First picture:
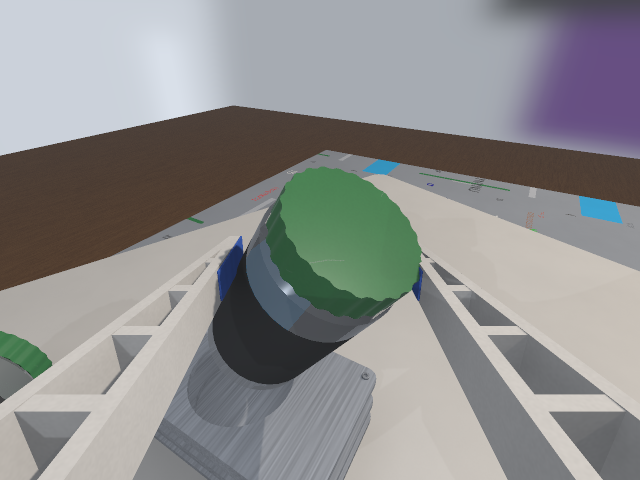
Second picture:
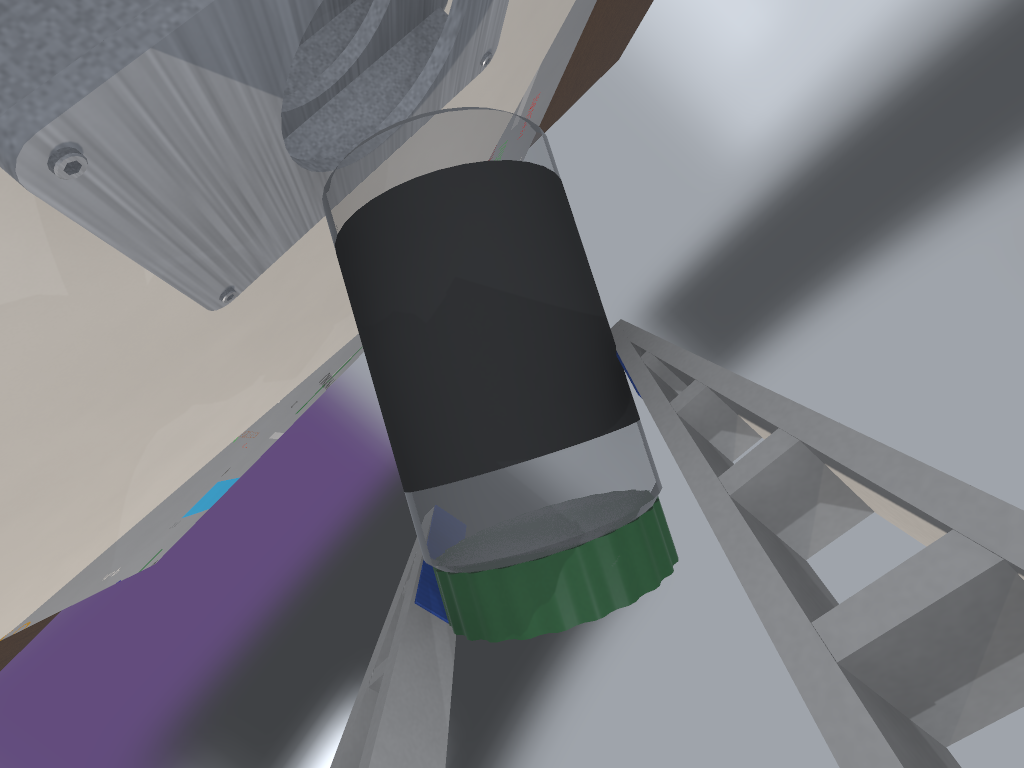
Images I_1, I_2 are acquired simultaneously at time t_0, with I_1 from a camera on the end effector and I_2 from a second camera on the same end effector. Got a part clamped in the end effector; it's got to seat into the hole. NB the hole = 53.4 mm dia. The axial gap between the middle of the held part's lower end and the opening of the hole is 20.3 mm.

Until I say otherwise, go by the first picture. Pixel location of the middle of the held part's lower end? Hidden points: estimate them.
(260, 335)
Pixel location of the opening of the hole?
(242, 374)
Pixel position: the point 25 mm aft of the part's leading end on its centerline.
(278, 315)
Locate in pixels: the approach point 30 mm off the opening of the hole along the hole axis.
(234, 333)
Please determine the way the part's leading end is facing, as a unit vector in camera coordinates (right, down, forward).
[-0.44, 0.56, 0.70]
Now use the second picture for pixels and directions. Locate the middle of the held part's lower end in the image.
(438, 179)
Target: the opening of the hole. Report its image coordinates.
(383, 64)
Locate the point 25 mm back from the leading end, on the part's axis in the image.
(470, 283)
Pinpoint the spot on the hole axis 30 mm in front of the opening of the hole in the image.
(493, 169)
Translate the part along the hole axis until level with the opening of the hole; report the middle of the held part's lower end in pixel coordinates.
(369, 114)
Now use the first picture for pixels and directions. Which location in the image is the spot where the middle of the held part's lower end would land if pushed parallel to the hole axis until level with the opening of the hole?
(264, 362)
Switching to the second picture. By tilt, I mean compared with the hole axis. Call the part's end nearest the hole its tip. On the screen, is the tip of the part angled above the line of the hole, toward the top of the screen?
Yes
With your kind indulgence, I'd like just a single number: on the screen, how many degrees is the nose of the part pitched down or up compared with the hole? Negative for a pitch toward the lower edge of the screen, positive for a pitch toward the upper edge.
+27°
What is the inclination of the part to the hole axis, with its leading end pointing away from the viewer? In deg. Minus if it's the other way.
18
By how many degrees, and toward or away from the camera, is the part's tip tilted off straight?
18 degrees, away from the camera.
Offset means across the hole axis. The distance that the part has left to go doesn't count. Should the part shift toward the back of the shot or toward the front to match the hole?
Toward the front
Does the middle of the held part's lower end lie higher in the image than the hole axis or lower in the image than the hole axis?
lower
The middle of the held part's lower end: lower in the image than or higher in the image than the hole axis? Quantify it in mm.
9.5 mm lower
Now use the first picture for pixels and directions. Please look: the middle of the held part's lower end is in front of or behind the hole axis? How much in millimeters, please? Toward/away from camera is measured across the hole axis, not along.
4.1 mm behind
